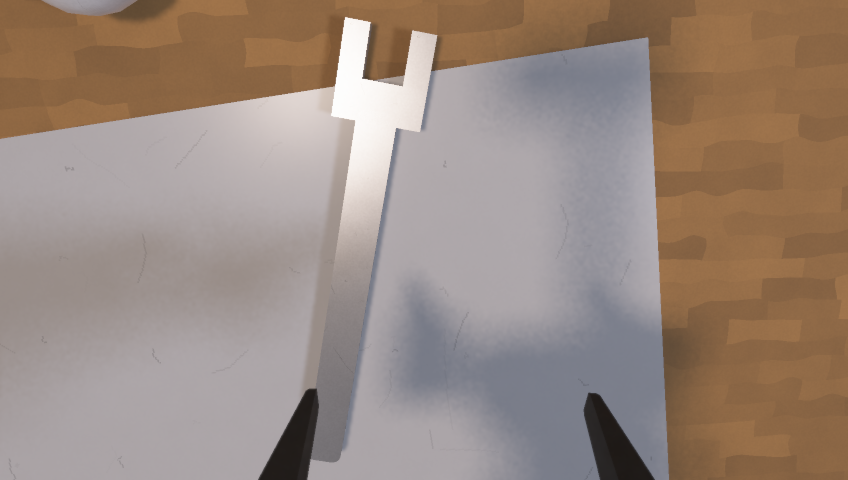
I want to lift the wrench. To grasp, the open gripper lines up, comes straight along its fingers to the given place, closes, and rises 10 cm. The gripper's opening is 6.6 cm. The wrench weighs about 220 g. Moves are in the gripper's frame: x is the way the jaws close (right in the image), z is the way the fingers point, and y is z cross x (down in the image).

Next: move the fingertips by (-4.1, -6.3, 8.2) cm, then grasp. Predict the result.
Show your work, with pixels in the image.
Open fingertips: (202, 35) and (424, 40)
Their height above the table: 4.5 cm
Way in: clear.
Between the pads: nothing. They close 3.7 cm short of it.
Answer: The fingers miss it, and close on air.
